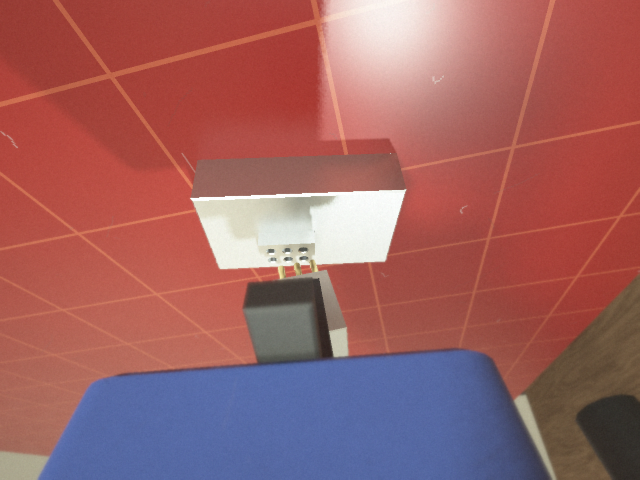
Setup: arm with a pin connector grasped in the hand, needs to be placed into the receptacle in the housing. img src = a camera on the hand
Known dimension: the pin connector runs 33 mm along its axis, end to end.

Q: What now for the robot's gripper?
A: Tilt the pin connector's rear end 7° left and 21° away from the camera, pivoting on its leading end. Turn it 3° clockwise, as seen from its rear end. Move the pin connector 3.1 mm left and 3.5 mm towards the camera. Then push it straight in.
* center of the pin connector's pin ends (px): (297, 271)
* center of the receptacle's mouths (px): (287, 255)
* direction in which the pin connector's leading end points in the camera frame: [-0.20, -0.54, 0.82]
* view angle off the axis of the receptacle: 57°
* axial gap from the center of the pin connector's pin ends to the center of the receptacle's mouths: 3.9 mm
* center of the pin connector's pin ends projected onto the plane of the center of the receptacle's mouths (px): (297, 260)
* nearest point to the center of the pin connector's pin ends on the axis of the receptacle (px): (287, 265)
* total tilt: 23°
